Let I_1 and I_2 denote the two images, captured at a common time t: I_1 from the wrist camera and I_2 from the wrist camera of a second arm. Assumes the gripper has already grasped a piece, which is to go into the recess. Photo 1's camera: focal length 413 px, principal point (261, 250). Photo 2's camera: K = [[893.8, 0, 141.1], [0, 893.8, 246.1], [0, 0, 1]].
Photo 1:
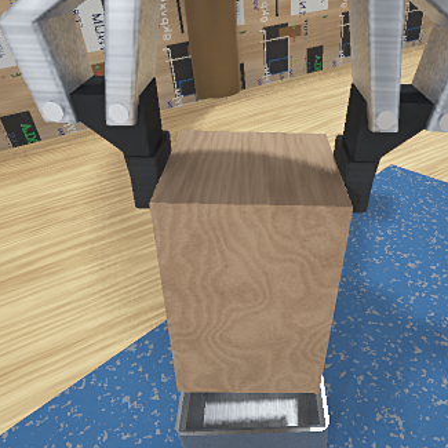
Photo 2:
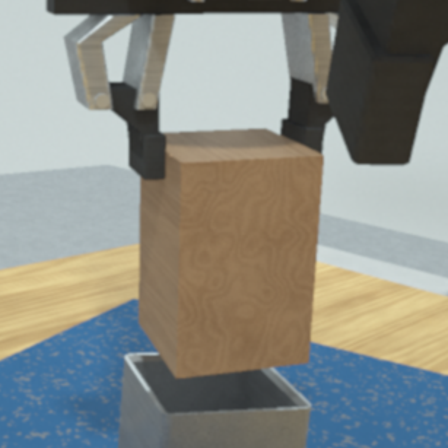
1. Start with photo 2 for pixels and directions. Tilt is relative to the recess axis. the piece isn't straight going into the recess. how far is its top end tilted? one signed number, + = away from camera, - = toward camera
-4°

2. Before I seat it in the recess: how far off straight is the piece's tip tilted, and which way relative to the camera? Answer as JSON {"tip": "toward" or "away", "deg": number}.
{"tip": "away", "deg": 4}

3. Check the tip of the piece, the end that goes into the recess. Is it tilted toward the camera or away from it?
Away from it

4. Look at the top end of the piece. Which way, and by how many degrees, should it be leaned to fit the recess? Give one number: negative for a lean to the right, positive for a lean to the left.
-3°

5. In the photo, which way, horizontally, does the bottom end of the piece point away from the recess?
Right

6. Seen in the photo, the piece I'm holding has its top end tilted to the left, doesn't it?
Yes

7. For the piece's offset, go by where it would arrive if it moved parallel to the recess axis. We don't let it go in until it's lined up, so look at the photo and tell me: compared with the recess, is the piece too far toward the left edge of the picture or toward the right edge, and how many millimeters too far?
Toward the right edge, 0.9 mm

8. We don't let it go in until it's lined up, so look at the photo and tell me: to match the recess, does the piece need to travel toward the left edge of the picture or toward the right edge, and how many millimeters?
Toward the left edge, 0.9 mm

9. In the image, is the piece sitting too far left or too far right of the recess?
Right

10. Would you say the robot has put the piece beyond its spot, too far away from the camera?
No

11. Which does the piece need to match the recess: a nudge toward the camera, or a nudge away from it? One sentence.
It needs a nudge away from the camera.

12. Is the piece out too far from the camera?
No
